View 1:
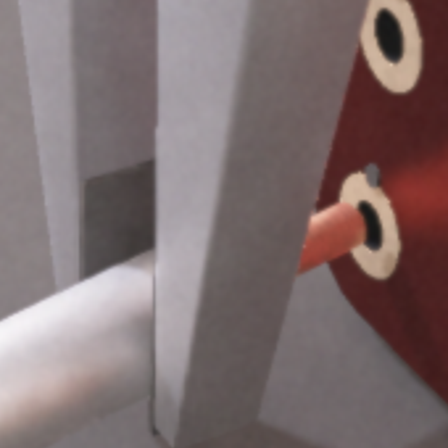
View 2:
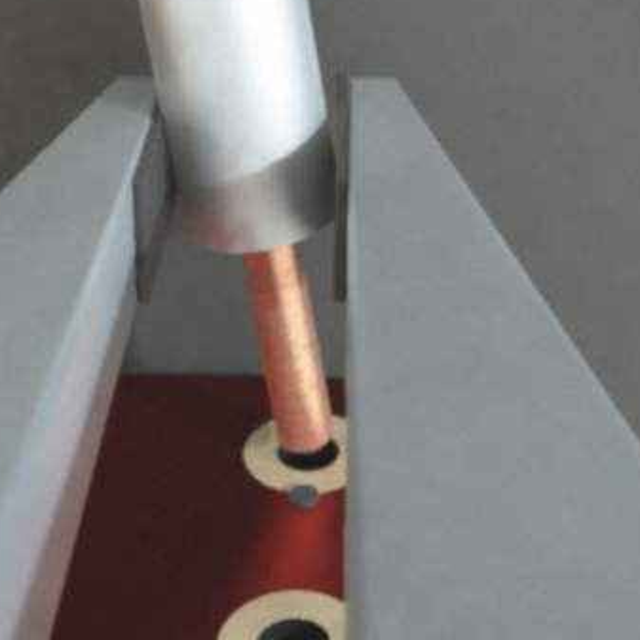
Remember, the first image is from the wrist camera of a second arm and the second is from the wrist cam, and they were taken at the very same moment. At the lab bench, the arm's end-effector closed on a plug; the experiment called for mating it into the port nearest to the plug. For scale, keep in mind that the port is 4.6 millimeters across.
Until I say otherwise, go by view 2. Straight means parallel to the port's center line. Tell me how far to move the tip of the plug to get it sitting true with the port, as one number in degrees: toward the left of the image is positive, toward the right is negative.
9°

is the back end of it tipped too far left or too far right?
left

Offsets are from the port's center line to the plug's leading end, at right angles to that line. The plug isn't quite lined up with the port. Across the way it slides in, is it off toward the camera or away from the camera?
toward

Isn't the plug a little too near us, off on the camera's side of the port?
Yes
